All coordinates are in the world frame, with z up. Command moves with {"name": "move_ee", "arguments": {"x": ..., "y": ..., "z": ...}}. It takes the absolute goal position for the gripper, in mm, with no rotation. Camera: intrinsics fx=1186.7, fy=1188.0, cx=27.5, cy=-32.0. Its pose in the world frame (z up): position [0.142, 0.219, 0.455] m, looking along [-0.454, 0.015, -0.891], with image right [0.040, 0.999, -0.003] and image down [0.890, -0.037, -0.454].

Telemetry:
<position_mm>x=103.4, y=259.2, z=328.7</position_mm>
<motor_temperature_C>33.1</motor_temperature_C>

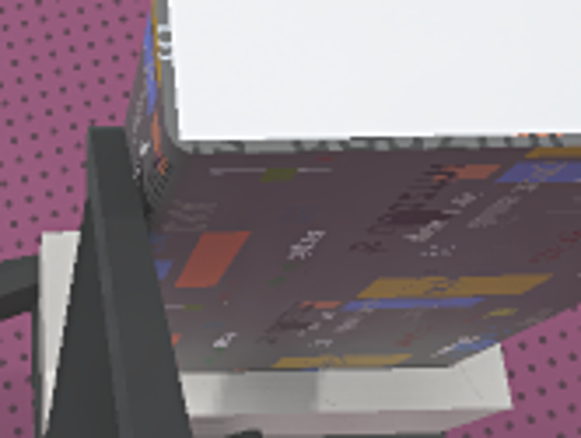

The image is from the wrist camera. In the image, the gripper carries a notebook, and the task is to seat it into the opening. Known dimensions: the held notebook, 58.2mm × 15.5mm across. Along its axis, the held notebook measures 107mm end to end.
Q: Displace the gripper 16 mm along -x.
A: {"name": "move_ee", "arguments": {"x": 87.4, "y": 259.2, "z": 328.7}}

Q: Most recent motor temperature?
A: 33.1 C

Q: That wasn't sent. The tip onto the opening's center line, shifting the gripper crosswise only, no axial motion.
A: {"name": "move_ee", "arguments": {"x": 103.2, "y": 258.9, "z": 328.7}}
